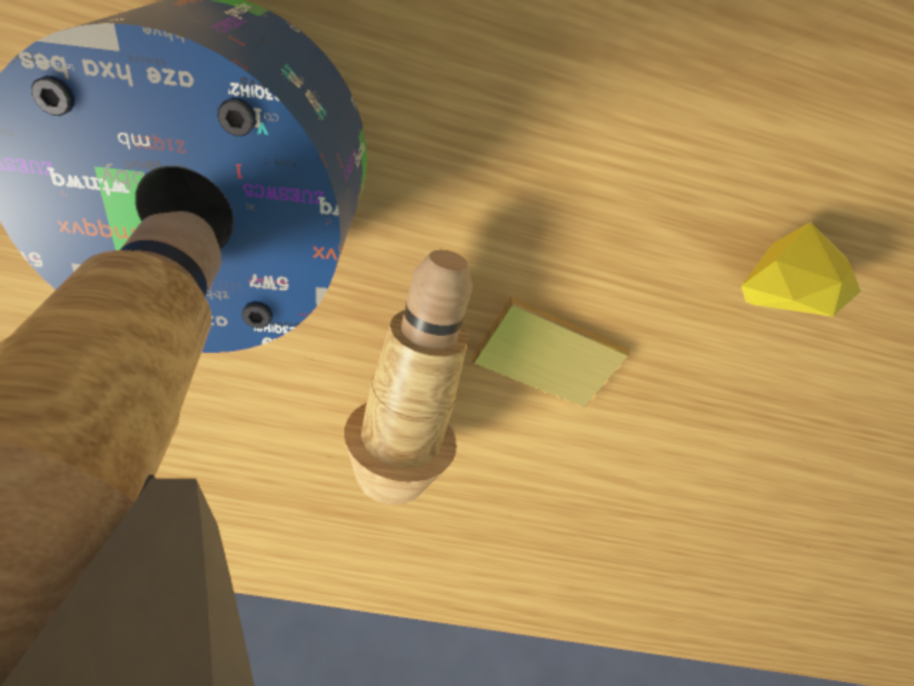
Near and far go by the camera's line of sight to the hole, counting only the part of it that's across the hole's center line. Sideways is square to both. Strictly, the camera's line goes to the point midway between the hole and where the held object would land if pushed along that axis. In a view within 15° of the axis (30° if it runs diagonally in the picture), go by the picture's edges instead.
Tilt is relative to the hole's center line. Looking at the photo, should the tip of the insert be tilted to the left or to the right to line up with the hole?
To the right.
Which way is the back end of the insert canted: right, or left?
It's canted right.
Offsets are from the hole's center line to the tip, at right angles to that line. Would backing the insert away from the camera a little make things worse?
Yes
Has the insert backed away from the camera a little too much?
Yes
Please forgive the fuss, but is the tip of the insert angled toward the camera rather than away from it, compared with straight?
Yes
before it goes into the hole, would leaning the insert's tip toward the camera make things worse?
yes
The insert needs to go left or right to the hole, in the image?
Left
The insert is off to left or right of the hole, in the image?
Right
